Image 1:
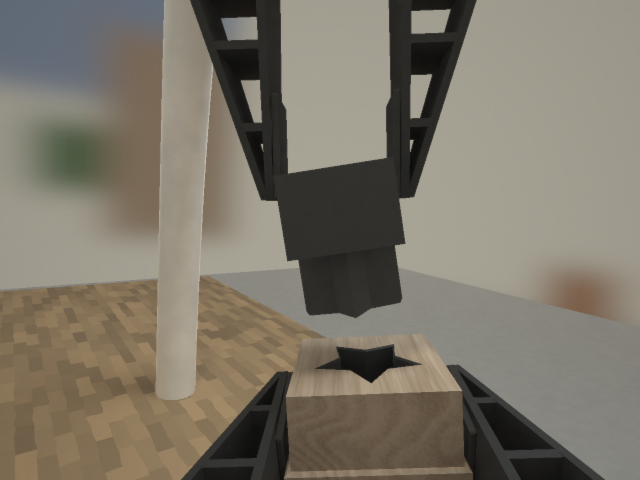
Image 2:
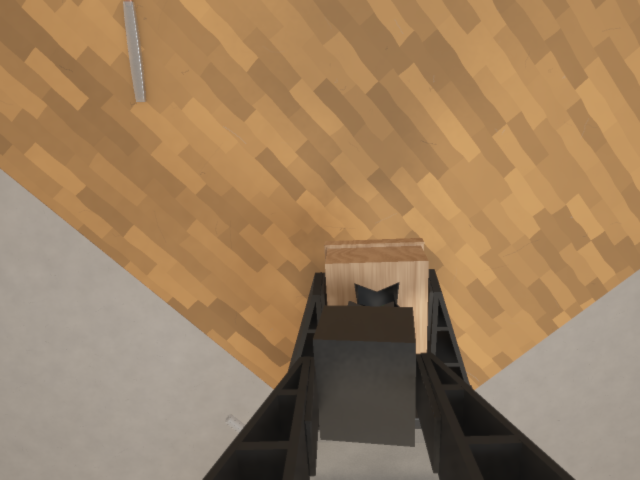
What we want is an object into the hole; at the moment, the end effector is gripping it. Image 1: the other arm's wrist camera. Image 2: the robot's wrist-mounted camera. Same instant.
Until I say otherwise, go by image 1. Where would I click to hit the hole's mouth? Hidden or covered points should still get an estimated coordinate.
(367, 360)
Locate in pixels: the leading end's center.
(354, 305)
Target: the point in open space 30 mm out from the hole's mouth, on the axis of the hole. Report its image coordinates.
(362, 260)
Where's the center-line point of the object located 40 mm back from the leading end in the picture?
(334, 172)
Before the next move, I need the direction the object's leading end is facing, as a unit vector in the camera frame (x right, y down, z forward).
[0.15, 0.99, 0.07]
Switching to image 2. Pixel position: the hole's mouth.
(377, 310)
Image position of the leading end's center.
(371, 326)
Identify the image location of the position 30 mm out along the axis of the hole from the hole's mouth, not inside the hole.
(382, 349)
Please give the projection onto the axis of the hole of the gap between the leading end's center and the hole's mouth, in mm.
16.4 mm
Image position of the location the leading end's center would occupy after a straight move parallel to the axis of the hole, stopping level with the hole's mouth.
(370, 307)
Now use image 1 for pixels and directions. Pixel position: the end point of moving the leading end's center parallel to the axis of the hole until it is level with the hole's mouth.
(357, 358)
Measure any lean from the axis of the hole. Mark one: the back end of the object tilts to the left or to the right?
left
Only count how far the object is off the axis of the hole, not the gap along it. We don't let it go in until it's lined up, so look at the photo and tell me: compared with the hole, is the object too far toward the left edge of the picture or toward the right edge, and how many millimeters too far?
Toward the left edge, 3.1 mm
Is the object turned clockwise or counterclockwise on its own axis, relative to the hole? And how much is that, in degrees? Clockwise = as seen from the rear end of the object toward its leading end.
0°
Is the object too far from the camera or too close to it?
Too far from the camera, by 1.3 mm.
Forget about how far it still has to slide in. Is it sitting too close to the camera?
No
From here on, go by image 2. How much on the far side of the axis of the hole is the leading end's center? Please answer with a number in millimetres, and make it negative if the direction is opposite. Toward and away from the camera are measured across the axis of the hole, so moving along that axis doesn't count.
-1.7
